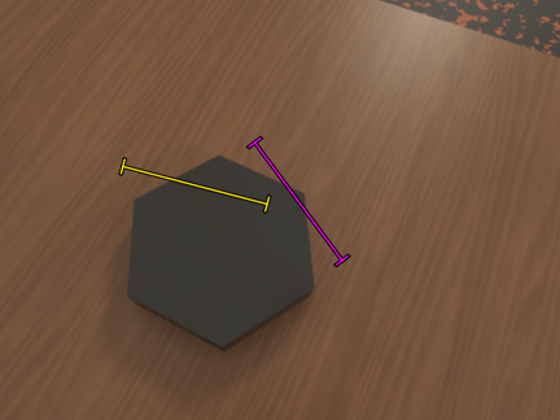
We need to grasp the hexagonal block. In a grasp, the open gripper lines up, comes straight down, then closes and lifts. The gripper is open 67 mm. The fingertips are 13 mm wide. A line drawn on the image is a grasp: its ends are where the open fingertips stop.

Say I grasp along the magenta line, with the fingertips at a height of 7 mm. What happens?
It slips out as the fingers close.
